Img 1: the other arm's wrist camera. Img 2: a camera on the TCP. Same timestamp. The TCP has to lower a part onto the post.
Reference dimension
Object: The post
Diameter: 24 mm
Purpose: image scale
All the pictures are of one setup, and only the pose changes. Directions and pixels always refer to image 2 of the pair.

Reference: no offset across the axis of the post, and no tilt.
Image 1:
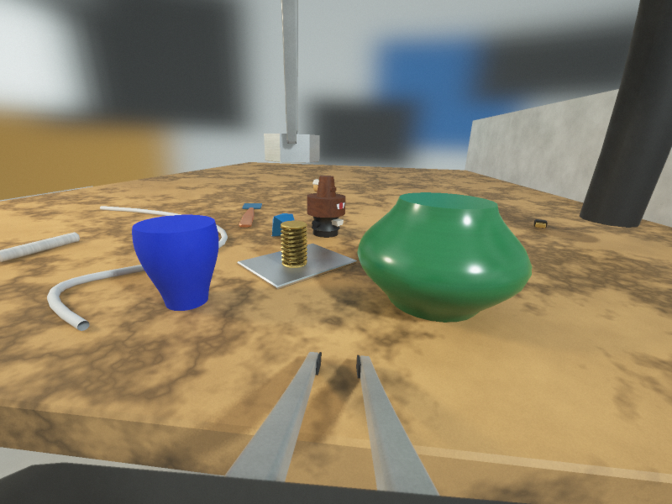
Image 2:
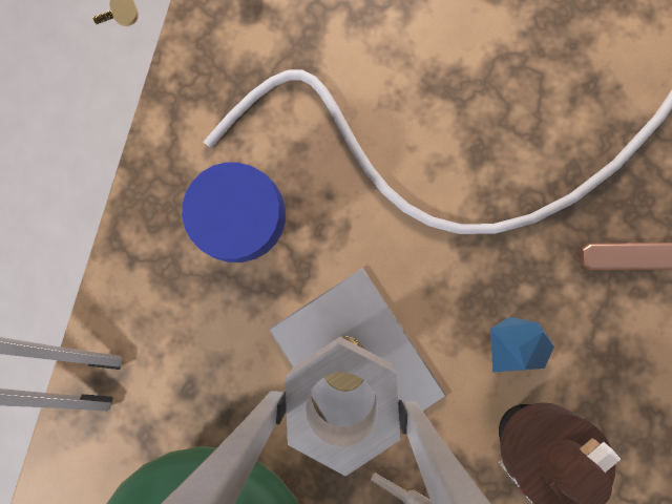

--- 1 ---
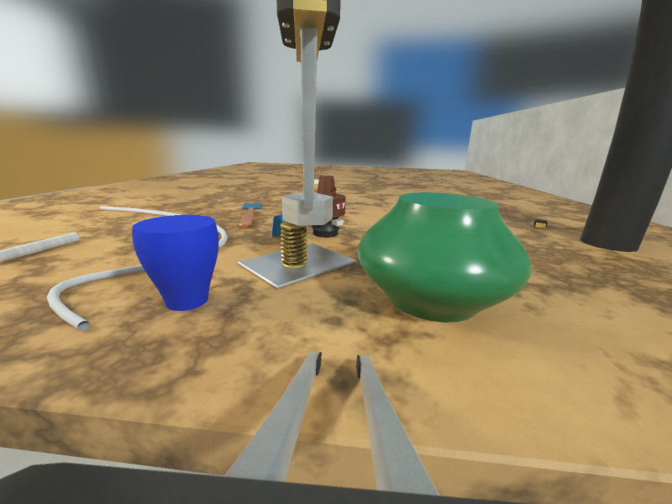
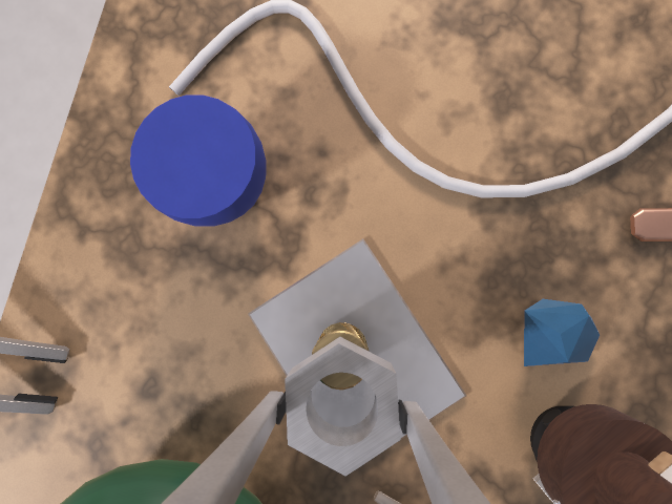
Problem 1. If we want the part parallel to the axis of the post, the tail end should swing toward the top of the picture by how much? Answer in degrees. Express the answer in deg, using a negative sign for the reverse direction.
0
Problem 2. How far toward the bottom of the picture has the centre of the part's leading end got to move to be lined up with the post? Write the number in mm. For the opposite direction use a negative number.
-12.5
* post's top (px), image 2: (340, 360)
